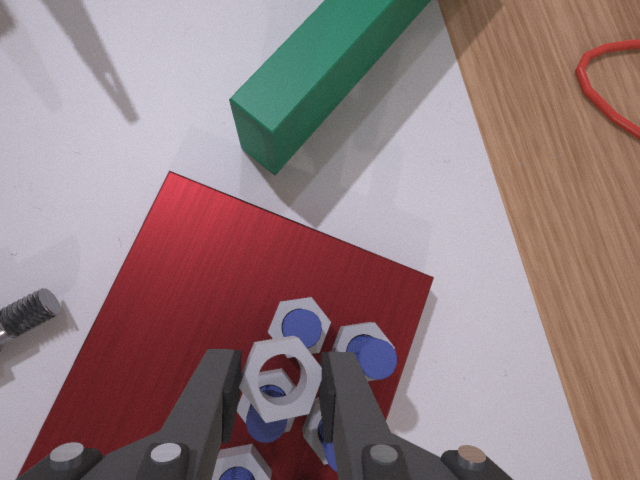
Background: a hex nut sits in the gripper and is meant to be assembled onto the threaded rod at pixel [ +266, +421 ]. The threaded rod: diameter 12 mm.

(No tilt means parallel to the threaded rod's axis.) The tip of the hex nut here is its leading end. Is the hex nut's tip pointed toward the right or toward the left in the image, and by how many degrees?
Toward the left, 7°
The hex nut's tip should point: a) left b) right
b
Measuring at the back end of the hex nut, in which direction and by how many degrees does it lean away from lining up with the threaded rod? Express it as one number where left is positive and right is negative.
-7°
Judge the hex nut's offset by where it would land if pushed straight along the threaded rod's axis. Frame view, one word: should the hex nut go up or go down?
down
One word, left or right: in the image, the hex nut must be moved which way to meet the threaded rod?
left
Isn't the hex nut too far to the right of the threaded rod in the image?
Yes
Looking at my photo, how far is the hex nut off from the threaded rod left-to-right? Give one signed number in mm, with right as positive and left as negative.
+3 mm
